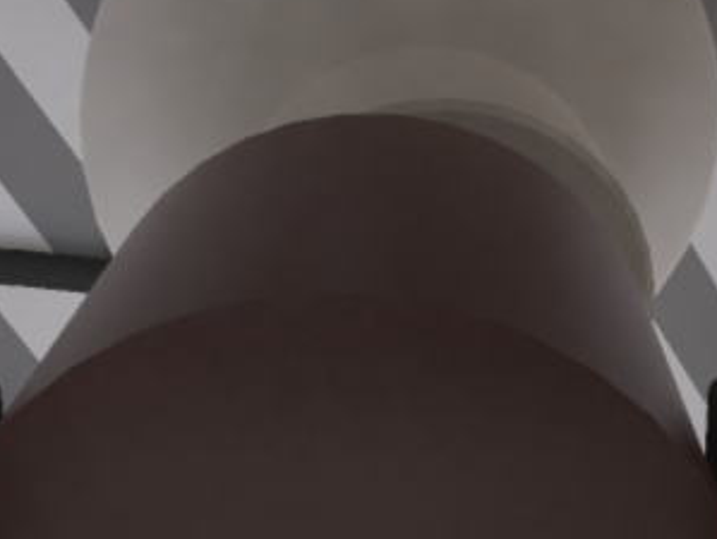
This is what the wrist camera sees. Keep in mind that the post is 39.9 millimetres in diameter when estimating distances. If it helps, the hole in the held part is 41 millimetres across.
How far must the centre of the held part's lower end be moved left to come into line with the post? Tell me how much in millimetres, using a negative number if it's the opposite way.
-6
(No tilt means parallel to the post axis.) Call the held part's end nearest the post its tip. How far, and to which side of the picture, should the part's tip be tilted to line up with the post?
5° to the left
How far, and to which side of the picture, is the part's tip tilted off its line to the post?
5° to the right
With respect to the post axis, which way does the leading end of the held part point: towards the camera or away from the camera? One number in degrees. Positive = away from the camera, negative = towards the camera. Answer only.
1
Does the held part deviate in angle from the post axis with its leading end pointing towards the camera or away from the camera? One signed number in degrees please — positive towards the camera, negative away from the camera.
-1
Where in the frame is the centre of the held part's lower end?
[371, 381]
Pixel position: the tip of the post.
[437, 315]
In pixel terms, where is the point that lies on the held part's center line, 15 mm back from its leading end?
[356, 520]
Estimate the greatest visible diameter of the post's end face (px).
432 px
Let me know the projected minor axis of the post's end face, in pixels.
390 px
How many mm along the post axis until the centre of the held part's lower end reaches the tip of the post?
9 mm
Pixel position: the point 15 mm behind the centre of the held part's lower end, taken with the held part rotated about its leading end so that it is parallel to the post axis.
[375, 522]
